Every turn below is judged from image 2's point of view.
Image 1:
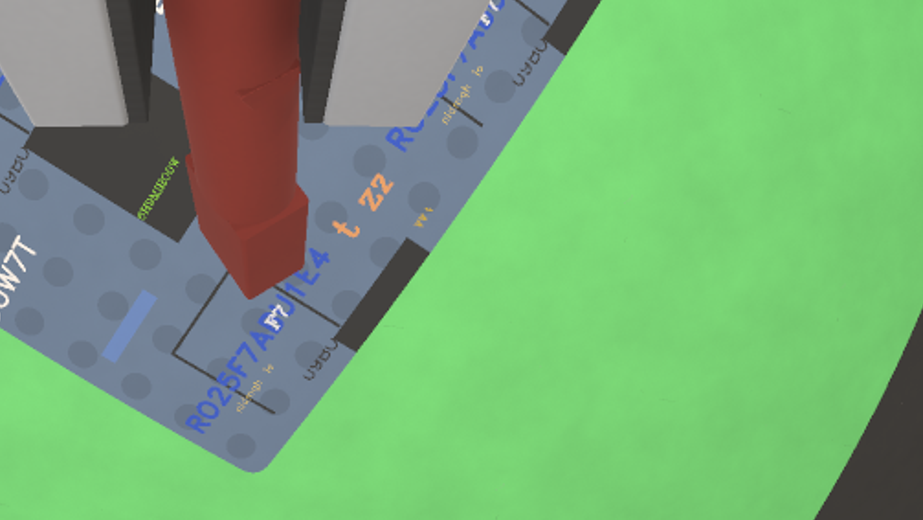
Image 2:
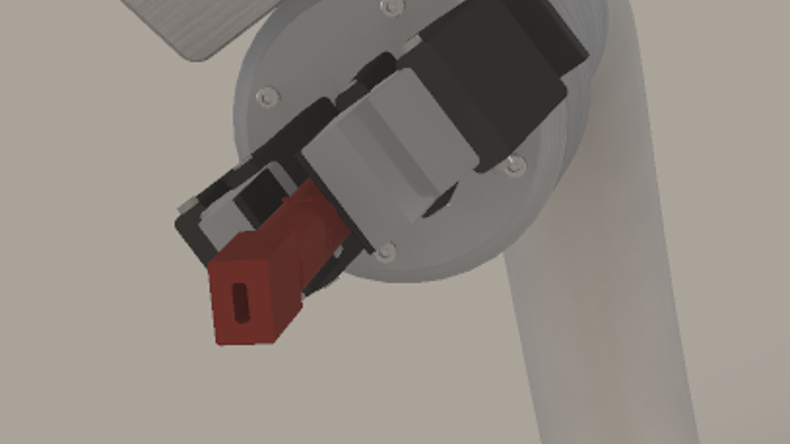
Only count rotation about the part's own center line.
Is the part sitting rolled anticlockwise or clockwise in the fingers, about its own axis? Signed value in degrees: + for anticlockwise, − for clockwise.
-31.7
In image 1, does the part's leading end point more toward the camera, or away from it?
Away
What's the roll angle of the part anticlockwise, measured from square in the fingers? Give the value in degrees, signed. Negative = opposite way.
-31.7
